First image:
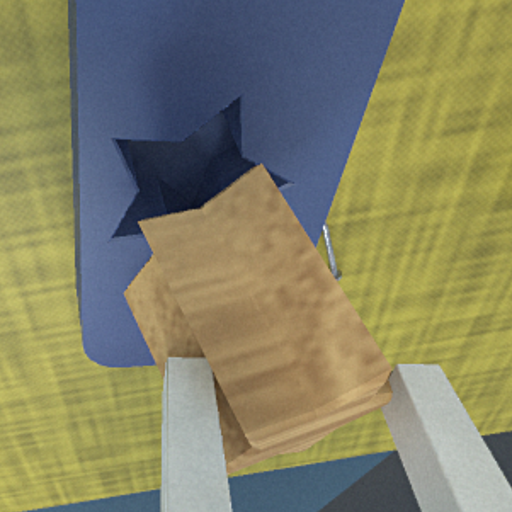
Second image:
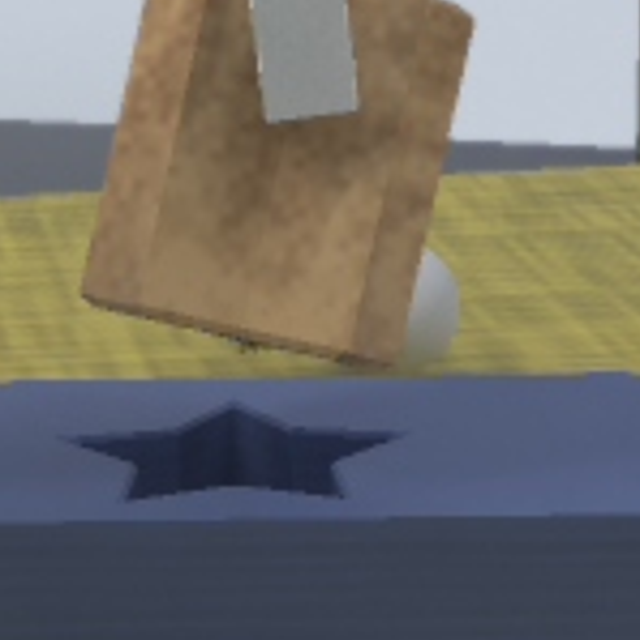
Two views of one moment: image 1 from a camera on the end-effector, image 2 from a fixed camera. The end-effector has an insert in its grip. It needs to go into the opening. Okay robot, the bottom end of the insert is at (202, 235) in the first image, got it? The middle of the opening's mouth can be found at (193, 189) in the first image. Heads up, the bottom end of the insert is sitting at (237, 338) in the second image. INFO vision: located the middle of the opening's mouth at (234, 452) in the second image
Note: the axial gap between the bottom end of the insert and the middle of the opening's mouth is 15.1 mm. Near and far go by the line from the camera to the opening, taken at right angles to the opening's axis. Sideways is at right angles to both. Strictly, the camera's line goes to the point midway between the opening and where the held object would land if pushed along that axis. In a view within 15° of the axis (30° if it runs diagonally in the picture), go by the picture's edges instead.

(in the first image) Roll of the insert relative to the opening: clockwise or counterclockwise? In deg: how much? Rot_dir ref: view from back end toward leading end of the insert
0°

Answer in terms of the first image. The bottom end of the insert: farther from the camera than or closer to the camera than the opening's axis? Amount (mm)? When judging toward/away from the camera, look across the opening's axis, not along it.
farther, 0.2 mm

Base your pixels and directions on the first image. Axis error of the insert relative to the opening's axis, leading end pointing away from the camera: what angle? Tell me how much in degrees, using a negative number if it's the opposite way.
-19

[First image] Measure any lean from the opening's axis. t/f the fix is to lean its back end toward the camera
true
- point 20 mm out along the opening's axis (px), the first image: (213, 248)
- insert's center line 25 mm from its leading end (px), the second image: (281, 139)
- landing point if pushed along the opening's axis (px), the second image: (238, 455)
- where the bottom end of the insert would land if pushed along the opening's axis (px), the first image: (189, 191)

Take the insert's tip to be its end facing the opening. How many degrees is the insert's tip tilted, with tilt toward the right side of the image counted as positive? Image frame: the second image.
-13°

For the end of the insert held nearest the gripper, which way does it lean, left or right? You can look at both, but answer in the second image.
right
